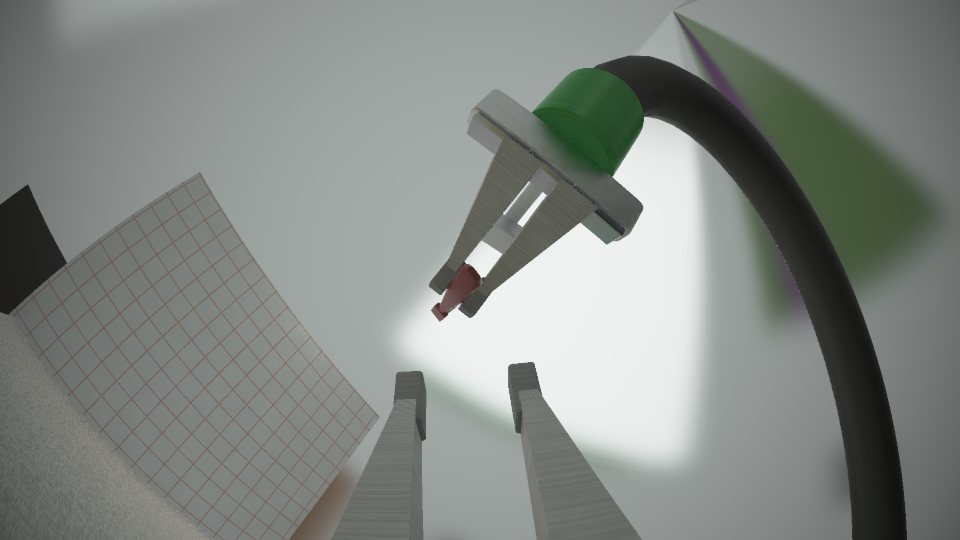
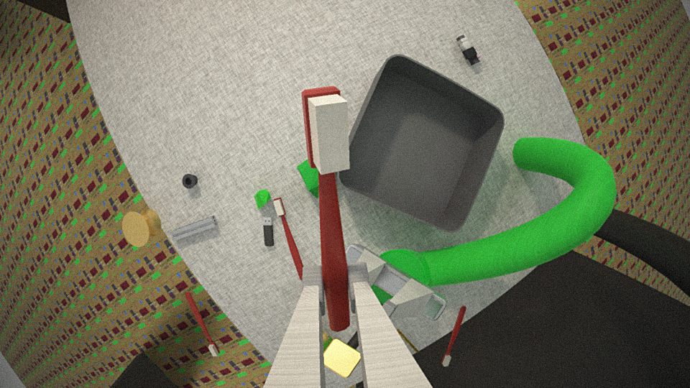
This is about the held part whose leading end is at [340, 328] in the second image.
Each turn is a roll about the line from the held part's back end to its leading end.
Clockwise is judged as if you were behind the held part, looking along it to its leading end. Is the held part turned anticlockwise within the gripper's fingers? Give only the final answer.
Yes
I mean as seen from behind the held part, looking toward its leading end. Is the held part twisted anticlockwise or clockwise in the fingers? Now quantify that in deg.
15 deg anticlockwise
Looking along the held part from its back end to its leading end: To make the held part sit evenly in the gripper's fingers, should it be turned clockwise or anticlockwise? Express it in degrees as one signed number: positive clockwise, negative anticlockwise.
15
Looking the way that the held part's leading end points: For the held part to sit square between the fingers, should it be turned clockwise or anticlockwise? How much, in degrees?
15 deg clockwise
